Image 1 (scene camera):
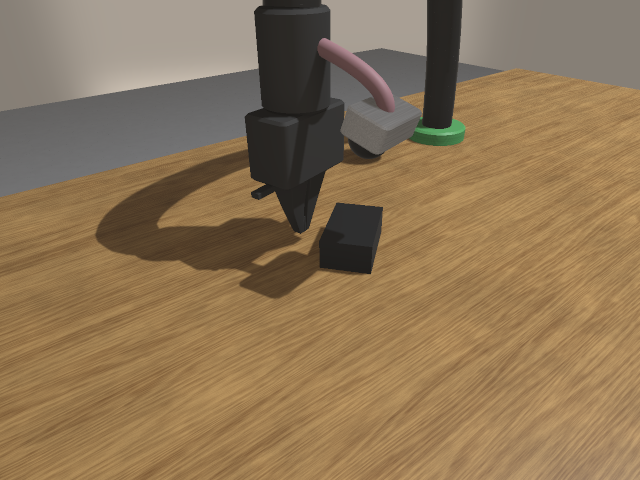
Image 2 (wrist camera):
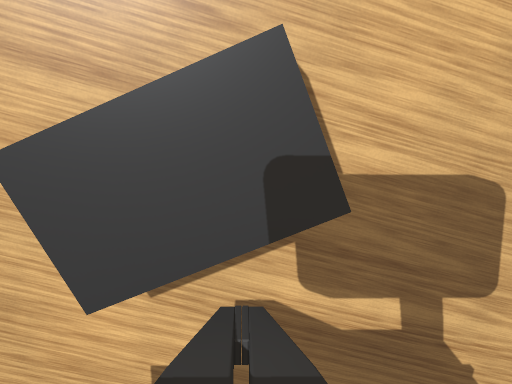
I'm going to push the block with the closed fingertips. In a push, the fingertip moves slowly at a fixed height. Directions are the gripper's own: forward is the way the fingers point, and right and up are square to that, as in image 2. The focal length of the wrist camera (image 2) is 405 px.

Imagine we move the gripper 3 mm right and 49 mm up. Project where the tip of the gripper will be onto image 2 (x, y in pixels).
(254, 178)

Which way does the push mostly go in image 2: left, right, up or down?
up

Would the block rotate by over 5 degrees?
Yes.
